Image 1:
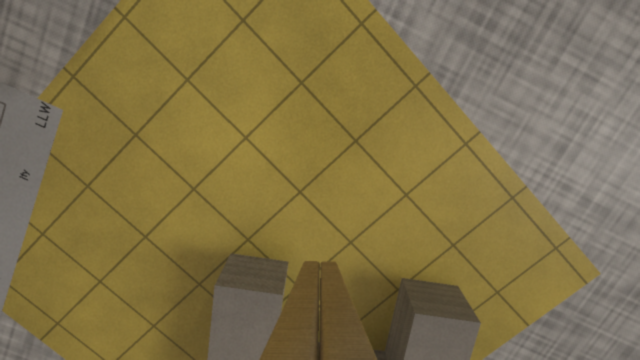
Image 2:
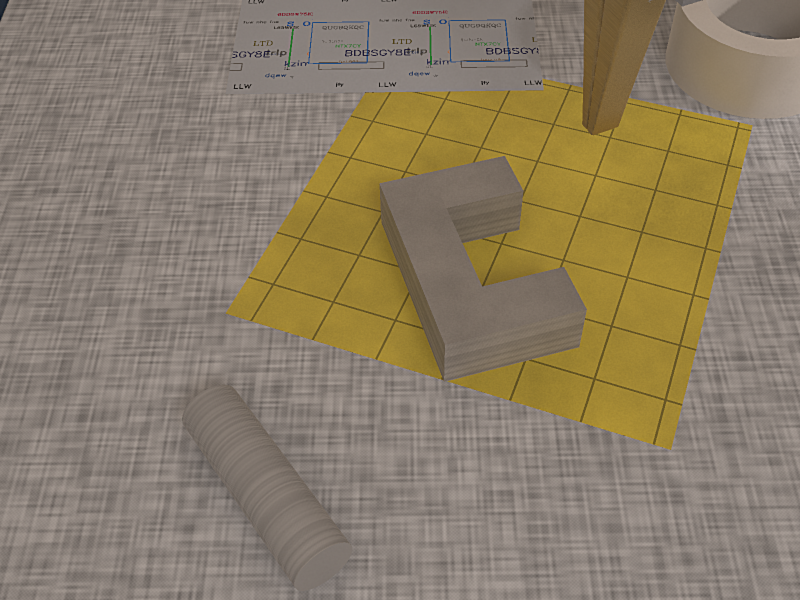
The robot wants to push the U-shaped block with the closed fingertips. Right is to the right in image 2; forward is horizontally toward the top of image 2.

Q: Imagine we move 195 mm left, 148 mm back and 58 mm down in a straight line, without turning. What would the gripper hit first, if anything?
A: The rod
